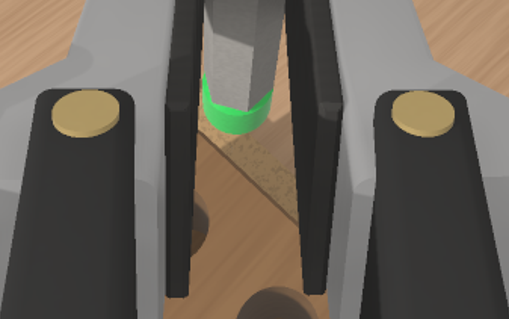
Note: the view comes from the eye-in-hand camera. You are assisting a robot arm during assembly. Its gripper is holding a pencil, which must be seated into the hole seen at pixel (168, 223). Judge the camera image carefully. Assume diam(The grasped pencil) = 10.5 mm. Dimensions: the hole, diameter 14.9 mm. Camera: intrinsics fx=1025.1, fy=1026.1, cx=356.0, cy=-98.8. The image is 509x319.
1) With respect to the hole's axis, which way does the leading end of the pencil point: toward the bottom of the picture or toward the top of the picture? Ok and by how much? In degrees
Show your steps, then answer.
Leading end at (236, 103)
30 mm back along its center line: (242, 23)
If it were straight, that would be at (228, 29)
The difference has a component of 6.5 px toward the top of the picture
At about 7.17 px/mm, that's 6.5 / 7.17 = 0.9 mm
Its top leans asin(0.9 / 30) = 2° that way, so its leading end points toward the bottom of the picture
Answer: down, 2 degrees
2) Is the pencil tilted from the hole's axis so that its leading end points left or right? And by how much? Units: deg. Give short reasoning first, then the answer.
Leading end at (236, 103)
30 mm back along its center line: (242, 23)
If it were straight, that would be at (228, 29)
The difference has a component of 13.3 px right
At about 7.72 px/mm, that's 13.3 / 7.72 = 1.7 mm
Its top leans asin(1.7 / 30) = 3° that way, so its leading end points left
Answer: left, 3 degrees
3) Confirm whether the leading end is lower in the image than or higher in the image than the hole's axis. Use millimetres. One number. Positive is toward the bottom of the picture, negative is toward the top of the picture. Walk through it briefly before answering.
Leading end at (236, 103), hole at (168, 223)
Gap along the axis ≈ 36.7 mm
Pushed straight in, it lands at (244, 167)
Its miss has a component of 57.5 px toward the top of the picture
Scale that way ≈ 5.53 px/mm
Offset = 57.5 / 5.53 = 10.4 mm
Answer: -10.4
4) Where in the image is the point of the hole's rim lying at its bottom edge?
(164, 266)
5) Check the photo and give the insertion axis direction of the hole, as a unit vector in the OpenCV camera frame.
[-0.07, 0.49, 0.87]
